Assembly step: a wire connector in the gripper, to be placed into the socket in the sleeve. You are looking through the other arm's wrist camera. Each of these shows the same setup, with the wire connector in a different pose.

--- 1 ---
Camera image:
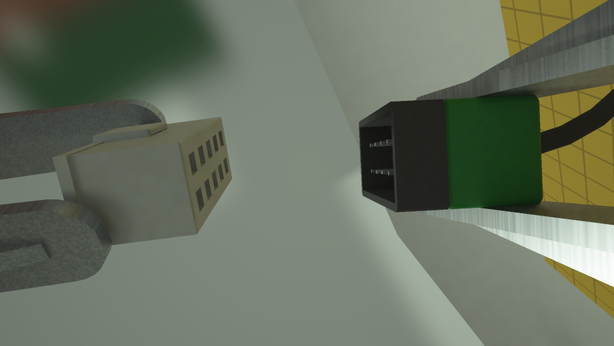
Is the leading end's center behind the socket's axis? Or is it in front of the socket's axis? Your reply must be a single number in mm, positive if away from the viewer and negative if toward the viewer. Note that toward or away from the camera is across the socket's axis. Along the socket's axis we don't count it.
-5.6
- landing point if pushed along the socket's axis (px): (379, 156)

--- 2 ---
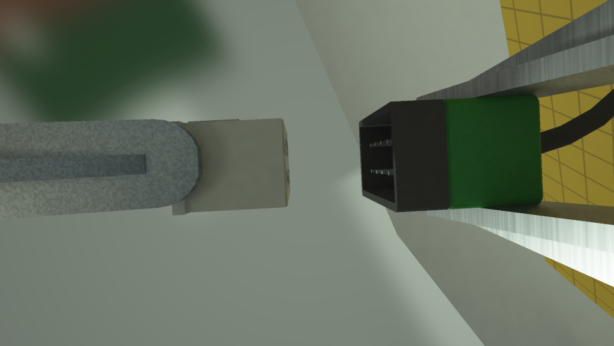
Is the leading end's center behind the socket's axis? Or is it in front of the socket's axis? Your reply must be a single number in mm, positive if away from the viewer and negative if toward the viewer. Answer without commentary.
0.0
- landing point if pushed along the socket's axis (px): (374, 158)

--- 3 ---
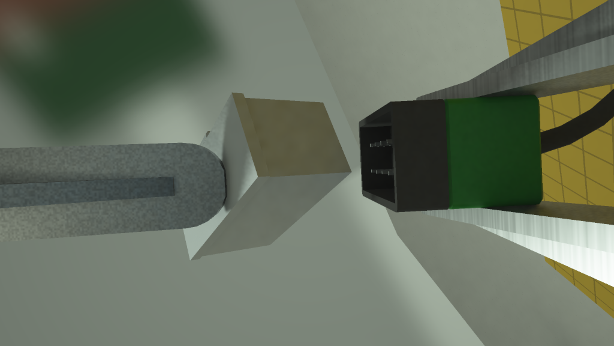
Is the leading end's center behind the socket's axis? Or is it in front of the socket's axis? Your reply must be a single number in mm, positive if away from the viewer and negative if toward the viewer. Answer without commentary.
+0.5
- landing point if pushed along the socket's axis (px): (374, 177)

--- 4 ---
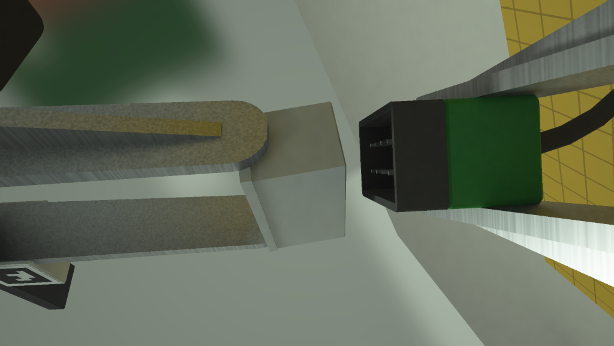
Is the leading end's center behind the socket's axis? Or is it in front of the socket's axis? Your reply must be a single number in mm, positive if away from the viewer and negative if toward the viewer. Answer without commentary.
+5.3
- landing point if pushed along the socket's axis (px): (370, 175)

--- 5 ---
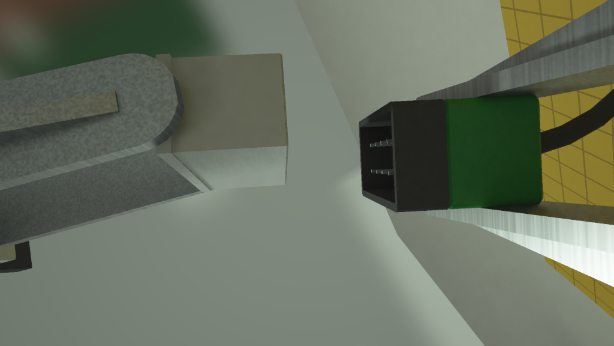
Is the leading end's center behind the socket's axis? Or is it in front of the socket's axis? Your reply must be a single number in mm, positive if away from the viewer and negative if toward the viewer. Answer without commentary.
-6.4
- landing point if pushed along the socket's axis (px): (379, 126)

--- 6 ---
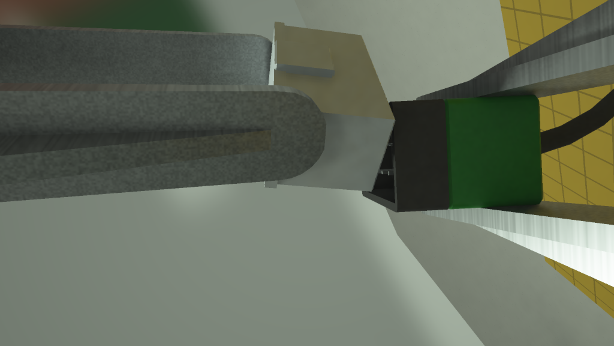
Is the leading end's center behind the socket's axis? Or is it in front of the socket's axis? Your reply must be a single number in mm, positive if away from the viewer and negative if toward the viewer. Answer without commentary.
-4.2
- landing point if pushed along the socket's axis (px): (376, 105)

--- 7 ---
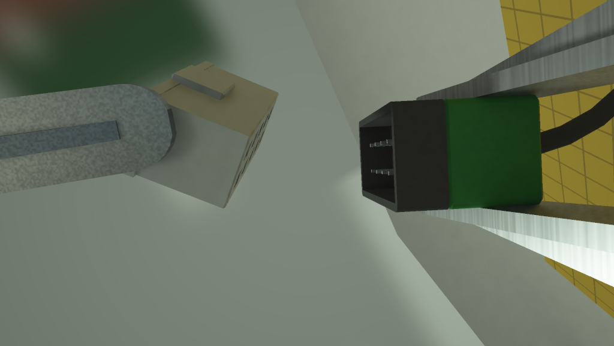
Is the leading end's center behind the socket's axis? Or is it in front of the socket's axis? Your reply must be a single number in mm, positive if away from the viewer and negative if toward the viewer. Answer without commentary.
+2.1
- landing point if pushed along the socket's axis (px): (371, 137)

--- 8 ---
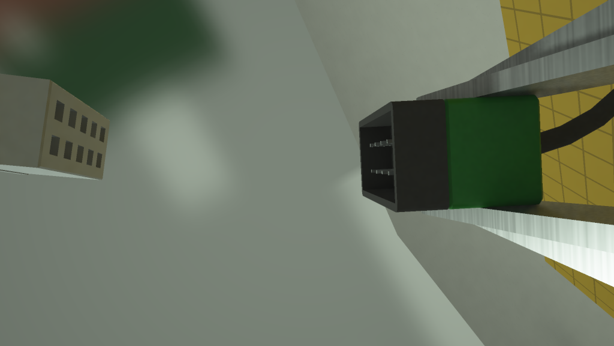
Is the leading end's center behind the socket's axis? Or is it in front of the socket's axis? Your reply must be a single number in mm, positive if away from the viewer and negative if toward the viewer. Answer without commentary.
+0.7
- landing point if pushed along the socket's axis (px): (372, 124)
